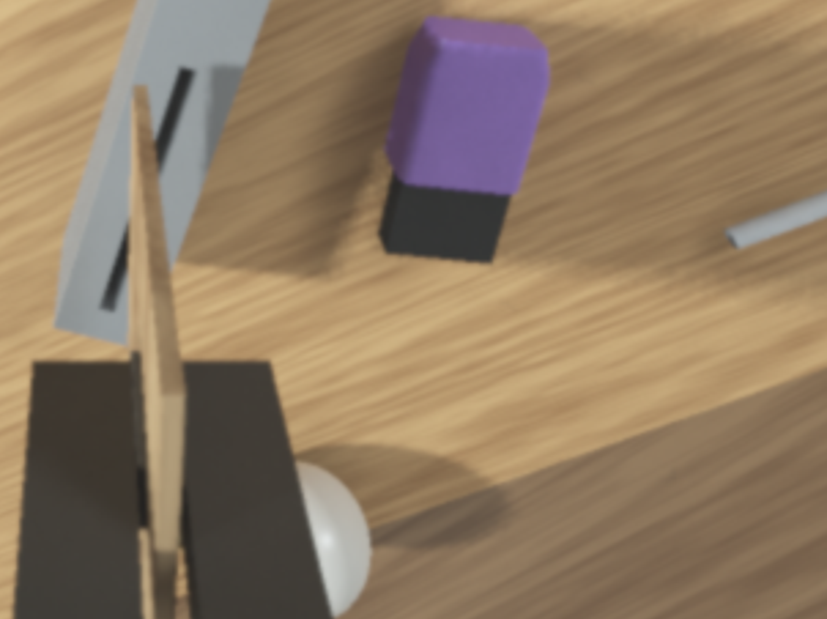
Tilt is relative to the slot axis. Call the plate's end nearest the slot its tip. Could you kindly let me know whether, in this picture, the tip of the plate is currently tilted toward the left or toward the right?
The tip is tilted toward the left.
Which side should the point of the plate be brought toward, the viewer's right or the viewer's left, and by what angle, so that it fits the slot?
The viewer's right, 2°
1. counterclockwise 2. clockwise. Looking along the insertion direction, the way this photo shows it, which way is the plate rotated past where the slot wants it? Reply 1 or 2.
1
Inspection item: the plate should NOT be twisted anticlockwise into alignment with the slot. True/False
True
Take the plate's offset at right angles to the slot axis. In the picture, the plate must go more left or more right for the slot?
More right
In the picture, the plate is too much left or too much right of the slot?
Too much left
